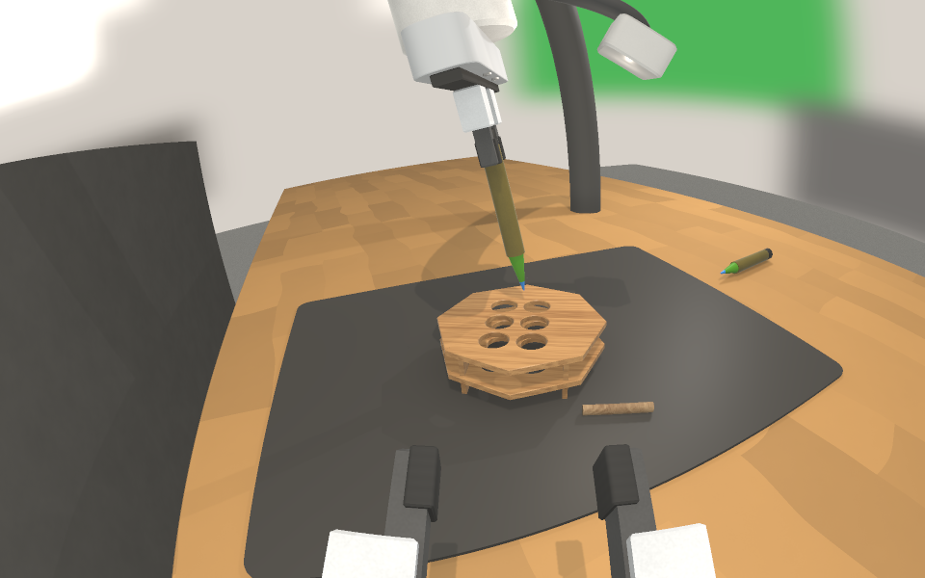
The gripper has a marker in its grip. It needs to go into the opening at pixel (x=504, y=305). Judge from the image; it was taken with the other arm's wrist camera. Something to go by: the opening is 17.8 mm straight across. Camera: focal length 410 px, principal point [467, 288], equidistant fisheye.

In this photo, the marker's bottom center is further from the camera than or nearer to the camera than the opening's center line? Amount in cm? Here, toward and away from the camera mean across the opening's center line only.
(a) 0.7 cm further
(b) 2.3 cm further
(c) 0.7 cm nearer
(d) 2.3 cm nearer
a
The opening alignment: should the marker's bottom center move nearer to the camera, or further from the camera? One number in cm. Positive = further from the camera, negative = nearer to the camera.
-0.7
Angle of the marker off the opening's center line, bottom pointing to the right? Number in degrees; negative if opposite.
10
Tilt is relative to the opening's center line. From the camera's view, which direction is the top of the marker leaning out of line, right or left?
Left
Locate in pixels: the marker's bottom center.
[523, 290]
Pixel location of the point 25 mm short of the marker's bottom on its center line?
[516, 255]
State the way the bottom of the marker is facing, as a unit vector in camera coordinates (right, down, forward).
[0.25, 0.90, 0.36]
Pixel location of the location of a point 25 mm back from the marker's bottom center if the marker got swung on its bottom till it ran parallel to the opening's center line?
[522, 255]
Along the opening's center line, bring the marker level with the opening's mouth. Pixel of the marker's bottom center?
[524, 300]
